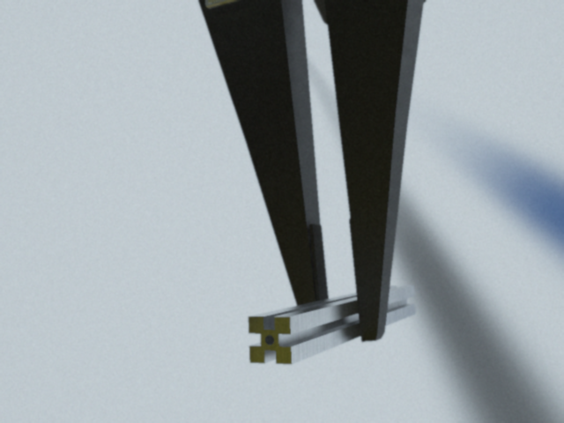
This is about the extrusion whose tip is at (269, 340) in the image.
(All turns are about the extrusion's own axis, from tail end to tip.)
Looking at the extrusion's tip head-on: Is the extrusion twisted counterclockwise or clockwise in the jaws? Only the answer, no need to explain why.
clockwise
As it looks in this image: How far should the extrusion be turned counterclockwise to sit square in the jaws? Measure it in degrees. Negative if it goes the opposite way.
4
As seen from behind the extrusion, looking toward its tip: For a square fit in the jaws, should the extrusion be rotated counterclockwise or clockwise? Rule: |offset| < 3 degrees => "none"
clockwise
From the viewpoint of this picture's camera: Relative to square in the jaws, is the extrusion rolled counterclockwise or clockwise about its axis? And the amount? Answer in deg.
clockwise, 4 degrees
